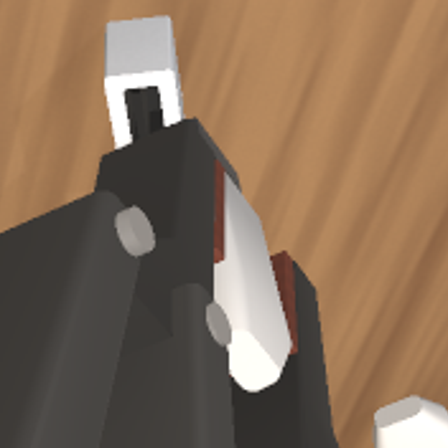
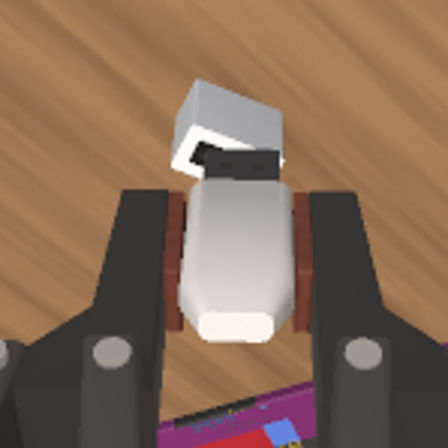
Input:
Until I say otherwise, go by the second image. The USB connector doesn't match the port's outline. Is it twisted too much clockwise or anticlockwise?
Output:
anticlockwise

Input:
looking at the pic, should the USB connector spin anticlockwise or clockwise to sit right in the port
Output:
clockwise

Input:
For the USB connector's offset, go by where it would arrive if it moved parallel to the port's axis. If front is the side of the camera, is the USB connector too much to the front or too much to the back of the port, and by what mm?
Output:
Too much to the front, 8 mm.

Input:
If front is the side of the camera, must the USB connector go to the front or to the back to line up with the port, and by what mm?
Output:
To the back, 8 mm.

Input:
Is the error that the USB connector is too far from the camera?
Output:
No

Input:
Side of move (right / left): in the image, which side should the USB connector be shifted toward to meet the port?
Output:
Left

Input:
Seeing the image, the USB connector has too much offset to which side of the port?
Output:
The right

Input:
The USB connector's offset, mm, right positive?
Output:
3 mm

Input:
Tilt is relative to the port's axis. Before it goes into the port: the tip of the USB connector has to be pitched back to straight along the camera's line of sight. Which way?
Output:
Toward the lens

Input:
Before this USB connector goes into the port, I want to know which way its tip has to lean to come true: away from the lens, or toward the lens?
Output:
Toward the lens

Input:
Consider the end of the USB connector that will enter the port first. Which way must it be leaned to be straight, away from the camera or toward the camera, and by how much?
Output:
Toward the camera, 5°
